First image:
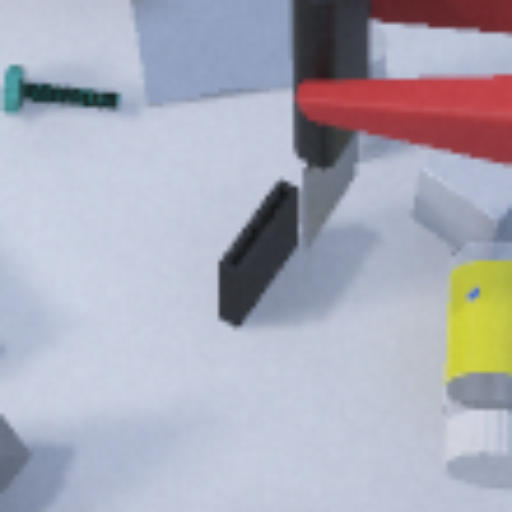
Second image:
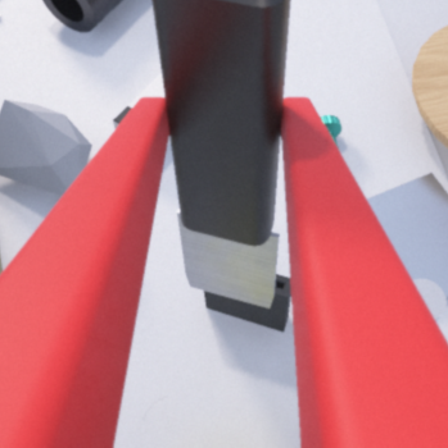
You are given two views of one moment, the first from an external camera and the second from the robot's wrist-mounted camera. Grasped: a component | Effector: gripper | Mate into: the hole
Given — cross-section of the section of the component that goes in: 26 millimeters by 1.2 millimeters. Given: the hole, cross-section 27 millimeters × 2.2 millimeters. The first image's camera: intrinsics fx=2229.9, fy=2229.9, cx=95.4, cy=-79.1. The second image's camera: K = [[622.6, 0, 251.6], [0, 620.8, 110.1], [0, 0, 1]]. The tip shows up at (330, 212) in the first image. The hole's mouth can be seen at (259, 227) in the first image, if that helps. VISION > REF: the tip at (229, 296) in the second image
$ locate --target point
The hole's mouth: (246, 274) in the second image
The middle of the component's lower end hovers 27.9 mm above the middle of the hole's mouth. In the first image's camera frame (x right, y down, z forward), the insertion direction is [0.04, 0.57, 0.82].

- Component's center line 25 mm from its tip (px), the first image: (330, 165)
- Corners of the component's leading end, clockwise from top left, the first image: (351, 178), (353, 179), (308, 248), (306, 247)
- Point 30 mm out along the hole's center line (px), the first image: (261, 175)
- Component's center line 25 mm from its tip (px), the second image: (228, 254)
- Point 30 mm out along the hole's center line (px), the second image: (245, 233)
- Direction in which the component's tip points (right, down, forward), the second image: [-0.01, 0.67, 0.74]
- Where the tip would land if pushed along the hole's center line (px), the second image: (232, 331)
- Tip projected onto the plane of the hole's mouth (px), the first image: (326, 260)
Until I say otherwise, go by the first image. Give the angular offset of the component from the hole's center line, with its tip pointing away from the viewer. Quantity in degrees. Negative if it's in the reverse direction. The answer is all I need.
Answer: -1
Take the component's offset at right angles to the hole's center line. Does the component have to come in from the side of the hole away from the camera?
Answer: No
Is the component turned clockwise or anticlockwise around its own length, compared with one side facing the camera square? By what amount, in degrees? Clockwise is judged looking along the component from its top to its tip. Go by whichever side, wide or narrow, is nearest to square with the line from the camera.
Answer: 29° clockwise
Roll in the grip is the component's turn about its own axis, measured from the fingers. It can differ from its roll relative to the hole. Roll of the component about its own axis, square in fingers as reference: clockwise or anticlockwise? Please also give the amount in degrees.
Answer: 16° clockwise
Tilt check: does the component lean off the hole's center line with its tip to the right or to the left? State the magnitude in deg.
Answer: 2° right
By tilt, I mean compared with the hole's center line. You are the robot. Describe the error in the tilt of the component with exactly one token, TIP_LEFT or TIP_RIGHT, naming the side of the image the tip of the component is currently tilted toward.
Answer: TIP_RIGHT
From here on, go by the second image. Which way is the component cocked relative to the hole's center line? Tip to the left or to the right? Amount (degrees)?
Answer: 1° left
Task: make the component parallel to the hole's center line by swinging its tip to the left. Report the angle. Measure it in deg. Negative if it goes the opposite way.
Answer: -1
